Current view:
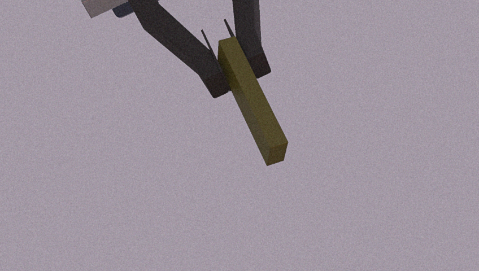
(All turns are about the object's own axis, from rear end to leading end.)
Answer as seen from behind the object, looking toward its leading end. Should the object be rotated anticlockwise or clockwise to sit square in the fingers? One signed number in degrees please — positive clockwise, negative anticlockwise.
+16.7
